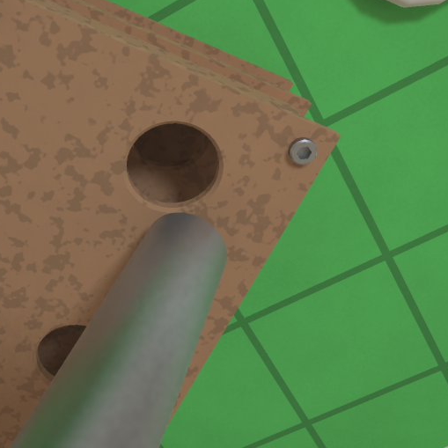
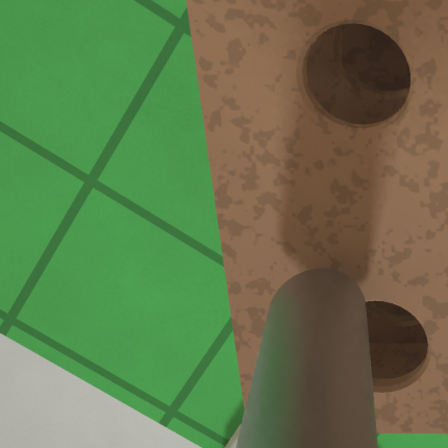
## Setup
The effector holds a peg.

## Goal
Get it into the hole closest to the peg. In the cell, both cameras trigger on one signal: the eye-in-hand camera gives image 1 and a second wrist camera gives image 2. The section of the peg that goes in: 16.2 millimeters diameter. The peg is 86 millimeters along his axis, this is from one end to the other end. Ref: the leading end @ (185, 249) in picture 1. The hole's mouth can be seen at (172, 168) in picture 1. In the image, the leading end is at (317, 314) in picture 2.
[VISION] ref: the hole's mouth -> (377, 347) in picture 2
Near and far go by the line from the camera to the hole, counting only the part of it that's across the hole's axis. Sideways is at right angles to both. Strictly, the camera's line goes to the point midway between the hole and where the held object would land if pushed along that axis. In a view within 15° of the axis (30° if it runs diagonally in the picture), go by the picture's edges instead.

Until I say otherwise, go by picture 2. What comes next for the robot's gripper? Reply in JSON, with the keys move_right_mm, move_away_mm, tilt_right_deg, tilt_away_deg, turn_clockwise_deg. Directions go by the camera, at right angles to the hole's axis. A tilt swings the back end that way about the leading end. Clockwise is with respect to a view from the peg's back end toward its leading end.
{"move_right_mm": 12.2, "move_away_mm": 7.3, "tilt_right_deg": -12, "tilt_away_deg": 16, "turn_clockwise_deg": 0}
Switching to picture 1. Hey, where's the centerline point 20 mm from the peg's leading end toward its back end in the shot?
(152, 317)
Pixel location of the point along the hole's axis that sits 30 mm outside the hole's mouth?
(184, 256)
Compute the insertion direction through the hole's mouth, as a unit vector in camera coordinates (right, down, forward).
[0.00, -0.33, 0.94]
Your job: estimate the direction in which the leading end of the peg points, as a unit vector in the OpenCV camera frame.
[0.34, -0.33, 0.88]
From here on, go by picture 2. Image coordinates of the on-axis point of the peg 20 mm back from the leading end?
(313, 377)
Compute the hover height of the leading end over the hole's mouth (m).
0.0070
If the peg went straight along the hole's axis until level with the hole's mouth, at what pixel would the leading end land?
(330, 290)
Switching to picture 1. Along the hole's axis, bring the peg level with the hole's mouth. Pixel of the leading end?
(183, 230)
